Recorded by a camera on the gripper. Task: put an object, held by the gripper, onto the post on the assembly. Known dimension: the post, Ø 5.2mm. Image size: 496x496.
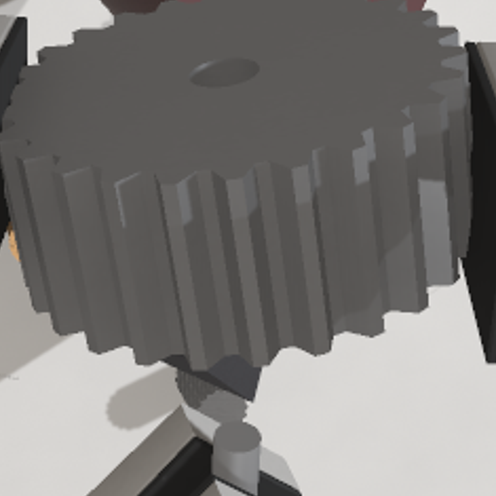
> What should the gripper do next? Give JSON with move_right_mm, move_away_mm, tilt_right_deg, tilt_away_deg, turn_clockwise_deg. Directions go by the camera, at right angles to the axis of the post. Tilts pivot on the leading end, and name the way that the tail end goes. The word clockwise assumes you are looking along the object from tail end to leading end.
{"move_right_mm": 0.2, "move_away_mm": 0.7, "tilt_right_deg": 10, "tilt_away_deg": -4, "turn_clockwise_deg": 0}
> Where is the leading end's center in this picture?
(248, 240)
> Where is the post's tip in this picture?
(237, 436)
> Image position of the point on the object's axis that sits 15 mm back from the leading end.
(228, 104)
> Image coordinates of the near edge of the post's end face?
(236, 452)
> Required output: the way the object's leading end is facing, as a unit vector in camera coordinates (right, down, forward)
[0.15, 0.88, 0.45]
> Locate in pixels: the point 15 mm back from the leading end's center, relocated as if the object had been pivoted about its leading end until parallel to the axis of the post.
(257, 109)
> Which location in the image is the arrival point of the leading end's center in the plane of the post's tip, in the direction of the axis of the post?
(235, 440)
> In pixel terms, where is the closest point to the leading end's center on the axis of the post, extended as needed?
(250, 237)
